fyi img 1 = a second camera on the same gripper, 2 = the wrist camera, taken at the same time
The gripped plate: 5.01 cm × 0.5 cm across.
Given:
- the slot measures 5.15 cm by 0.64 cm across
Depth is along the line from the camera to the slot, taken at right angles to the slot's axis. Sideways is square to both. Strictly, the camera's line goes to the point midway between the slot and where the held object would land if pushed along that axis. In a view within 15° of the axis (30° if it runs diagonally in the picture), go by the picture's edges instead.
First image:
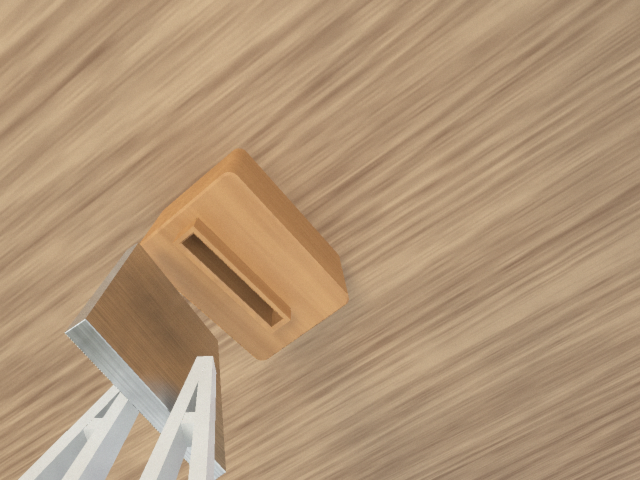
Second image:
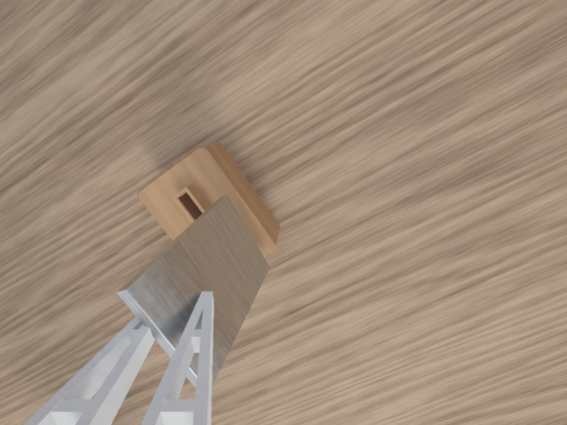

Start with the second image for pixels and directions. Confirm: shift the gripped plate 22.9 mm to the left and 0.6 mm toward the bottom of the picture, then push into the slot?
Not yet. Tilt the gripped plate's back end 12 degrees to the right and 12 degrees toward the top of the picture, pivoting on its tip. Twist it 8 degrees anticlockwise, as seen from its back end. Then make that move, and guide it straight in.
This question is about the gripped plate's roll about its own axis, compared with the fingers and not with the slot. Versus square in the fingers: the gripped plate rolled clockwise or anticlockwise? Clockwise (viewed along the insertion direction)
Anticlockwise
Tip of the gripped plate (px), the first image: (174, 297)
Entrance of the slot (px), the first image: (234, 283)
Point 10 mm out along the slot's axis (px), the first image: (231, 297)
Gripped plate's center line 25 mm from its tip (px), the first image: (169, 321)
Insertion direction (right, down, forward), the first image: [-0.07, -0.43, 0.90]
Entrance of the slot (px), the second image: (209, 231)
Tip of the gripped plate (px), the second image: (246, 233)
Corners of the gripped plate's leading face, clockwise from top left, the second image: (220, 197), (227, 194), (270, 267), (263, 269)
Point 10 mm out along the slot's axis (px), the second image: (203, 237)
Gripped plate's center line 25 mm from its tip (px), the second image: (227, 259)
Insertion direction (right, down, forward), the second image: [0.06, -0.27, 0.96]
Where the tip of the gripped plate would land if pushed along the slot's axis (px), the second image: (247, 231)
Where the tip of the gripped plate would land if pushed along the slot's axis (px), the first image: (177, 290)
